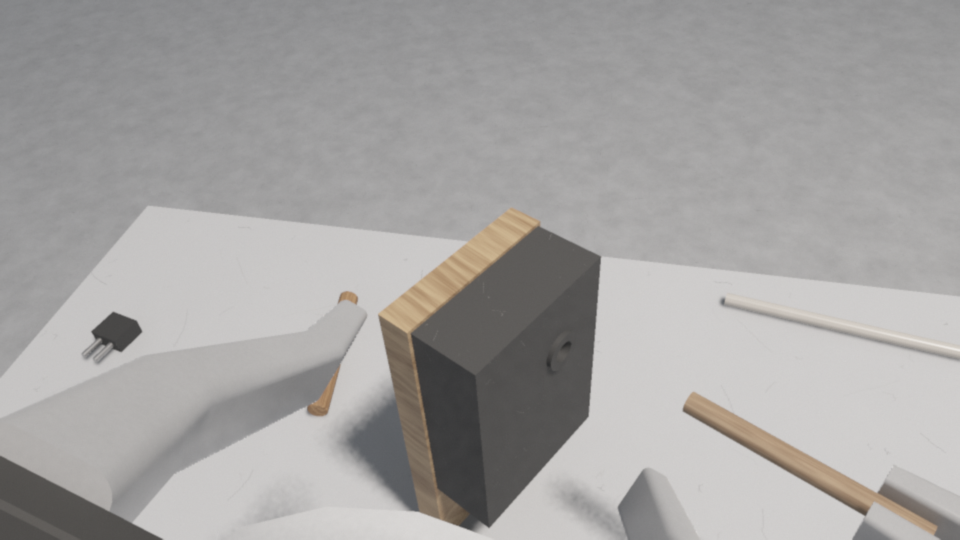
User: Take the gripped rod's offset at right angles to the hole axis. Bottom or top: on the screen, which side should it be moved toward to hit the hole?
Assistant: bottom
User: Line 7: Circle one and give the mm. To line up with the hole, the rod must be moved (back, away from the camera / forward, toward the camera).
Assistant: Back, away from the camera, 2.0 mm
